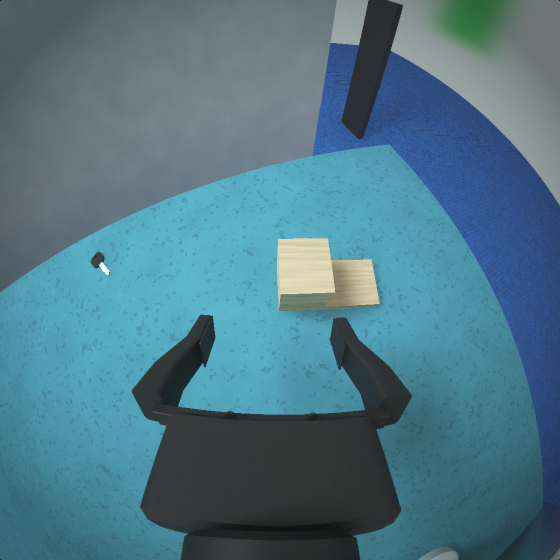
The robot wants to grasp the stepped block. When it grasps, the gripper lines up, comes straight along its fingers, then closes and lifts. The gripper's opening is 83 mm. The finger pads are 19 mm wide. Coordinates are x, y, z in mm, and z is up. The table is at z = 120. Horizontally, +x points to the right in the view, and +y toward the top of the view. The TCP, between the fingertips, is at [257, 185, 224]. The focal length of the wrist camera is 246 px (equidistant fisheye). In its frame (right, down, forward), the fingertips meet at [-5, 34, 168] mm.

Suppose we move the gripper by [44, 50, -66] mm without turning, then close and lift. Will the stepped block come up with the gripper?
Yes
